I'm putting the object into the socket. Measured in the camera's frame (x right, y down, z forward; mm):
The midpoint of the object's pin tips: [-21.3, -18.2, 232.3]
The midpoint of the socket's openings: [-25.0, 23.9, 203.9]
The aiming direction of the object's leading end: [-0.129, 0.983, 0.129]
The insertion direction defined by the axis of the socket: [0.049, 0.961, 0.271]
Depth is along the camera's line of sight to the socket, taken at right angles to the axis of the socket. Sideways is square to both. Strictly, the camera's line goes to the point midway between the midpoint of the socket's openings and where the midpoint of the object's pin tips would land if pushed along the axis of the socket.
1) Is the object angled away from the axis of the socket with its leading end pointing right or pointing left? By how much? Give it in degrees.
11.2° left
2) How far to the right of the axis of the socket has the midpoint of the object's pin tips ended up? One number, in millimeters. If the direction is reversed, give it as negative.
10.1
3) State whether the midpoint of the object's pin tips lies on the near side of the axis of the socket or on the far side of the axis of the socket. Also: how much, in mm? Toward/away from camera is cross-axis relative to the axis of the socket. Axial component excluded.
37.8 mm to the far side
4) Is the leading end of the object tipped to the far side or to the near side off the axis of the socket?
near side
